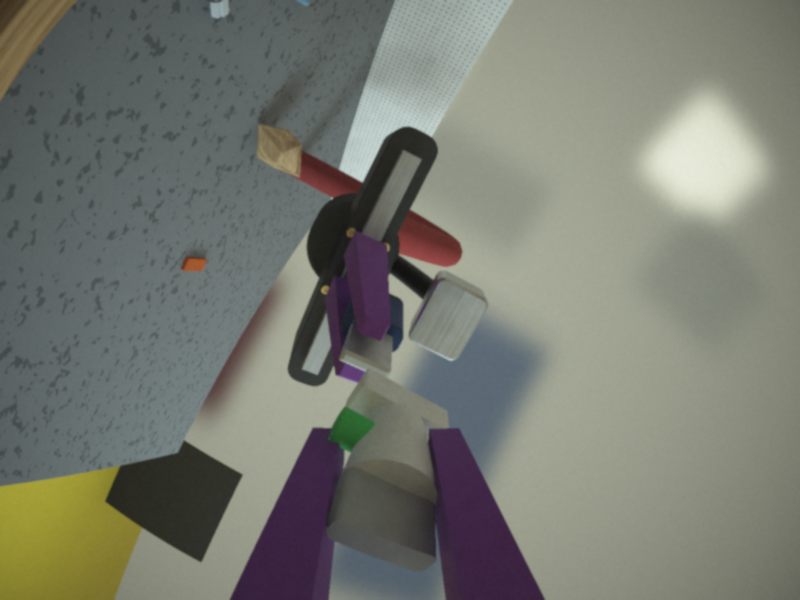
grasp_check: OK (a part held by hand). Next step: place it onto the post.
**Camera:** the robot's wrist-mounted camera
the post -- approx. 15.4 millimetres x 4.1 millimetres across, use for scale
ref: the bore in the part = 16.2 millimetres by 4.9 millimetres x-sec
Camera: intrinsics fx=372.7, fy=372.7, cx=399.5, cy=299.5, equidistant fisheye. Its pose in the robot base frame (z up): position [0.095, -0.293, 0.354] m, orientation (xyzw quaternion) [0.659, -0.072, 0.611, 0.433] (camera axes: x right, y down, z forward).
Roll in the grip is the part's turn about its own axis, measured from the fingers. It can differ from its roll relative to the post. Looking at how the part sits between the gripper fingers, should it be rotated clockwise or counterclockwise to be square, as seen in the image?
Counterclockwise

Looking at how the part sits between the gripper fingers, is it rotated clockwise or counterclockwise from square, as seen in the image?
Clockwise

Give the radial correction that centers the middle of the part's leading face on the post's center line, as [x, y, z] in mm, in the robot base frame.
[-2.1, -3.7, -8.6]

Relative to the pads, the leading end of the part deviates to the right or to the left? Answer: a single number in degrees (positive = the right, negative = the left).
5

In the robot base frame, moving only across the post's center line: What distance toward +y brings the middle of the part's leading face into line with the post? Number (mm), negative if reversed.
-3.7

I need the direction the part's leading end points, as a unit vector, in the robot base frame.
[0.90, -0.44, 0.02]

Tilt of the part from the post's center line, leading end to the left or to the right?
right

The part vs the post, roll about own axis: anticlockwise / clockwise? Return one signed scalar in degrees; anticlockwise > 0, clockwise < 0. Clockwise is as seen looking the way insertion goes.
-5

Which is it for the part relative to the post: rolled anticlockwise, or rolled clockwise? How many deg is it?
clockwise, 5°

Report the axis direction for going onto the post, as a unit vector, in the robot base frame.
[0.90, -0.44, -0.03]

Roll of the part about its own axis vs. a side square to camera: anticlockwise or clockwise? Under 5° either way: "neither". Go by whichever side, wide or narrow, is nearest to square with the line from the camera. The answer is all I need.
clockwise
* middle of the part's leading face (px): (397, 406)
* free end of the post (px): (365, 366)
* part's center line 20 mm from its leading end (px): (391, 459)
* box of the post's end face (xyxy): [341, 353, 388, 379]
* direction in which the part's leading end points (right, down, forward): [0.05, -0.28, 0.96]

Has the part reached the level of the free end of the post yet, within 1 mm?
no
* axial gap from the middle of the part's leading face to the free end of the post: 19.6 mm
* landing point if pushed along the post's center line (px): (398, 368)
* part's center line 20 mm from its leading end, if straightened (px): (396, 460)
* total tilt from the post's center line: 3°
